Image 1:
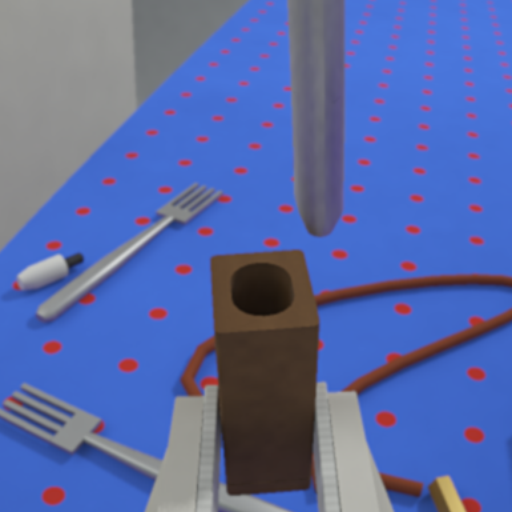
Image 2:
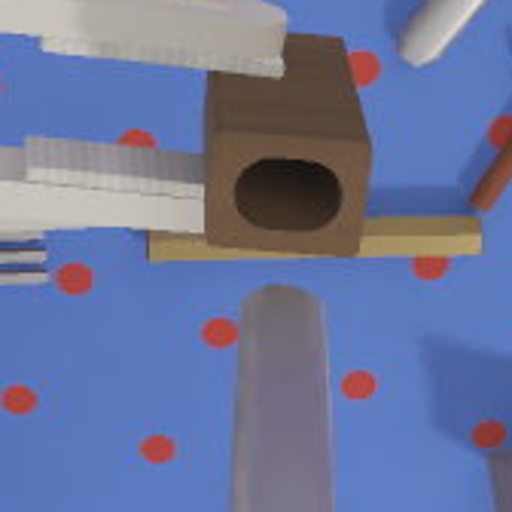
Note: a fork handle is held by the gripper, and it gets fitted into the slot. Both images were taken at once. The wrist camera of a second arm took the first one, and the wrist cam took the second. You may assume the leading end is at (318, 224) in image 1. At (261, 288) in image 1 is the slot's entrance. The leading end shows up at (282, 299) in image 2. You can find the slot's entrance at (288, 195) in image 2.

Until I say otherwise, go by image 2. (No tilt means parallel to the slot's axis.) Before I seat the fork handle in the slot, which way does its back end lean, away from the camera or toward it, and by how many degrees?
Toward the camera, by 2 degrees.
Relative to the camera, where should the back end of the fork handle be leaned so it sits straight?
Away from the camera
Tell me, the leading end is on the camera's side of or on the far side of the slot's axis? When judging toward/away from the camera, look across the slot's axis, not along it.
far side
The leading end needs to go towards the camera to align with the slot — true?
yes
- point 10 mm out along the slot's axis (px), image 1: (260, 233)
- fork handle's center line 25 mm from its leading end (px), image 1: (317, 64)
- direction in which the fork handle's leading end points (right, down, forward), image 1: [0.09, 0.78, 0.62]
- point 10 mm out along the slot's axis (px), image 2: (292, 230)
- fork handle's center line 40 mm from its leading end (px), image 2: (282, 480)
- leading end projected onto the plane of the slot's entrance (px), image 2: (278, 257)
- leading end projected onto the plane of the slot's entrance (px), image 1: (316, 285)
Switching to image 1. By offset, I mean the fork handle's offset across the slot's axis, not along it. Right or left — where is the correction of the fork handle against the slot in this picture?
Left
